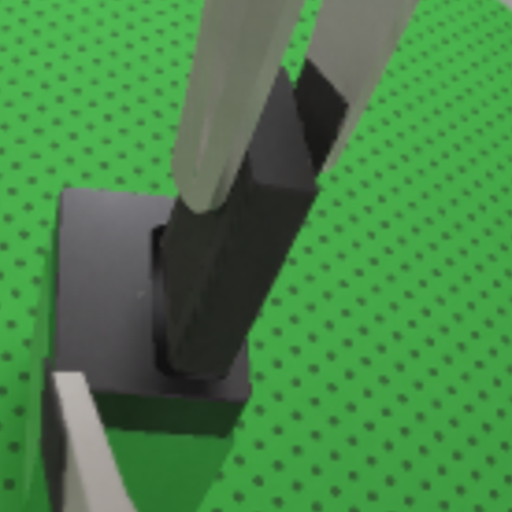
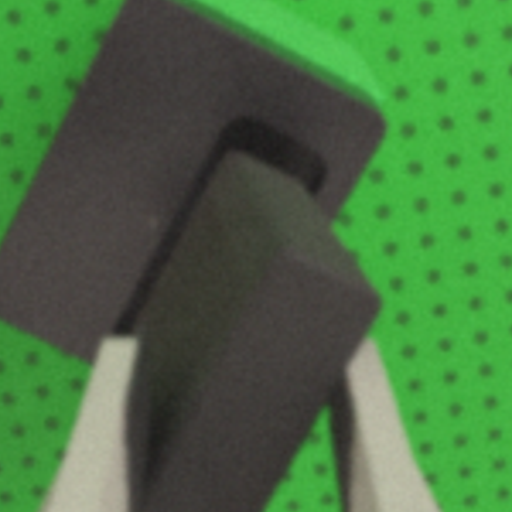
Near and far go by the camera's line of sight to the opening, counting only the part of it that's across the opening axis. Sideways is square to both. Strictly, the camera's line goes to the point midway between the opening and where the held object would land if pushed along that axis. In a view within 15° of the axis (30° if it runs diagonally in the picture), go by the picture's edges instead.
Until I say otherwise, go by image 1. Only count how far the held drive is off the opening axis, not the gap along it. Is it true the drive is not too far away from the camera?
Yes
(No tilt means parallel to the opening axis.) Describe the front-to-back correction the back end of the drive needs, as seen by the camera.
Leaning toward the camera
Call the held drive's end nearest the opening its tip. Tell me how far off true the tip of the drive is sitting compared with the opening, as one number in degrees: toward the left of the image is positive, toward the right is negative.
2°
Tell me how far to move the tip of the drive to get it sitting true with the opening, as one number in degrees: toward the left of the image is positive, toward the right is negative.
-2°
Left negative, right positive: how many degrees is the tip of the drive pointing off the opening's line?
-2°
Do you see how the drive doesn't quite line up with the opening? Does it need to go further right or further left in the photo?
It needs to go further left.
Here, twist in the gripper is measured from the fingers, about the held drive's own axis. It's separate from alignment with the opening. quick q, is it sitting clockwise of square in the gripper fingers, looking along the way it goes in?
yes
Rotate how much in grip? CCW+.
+28°
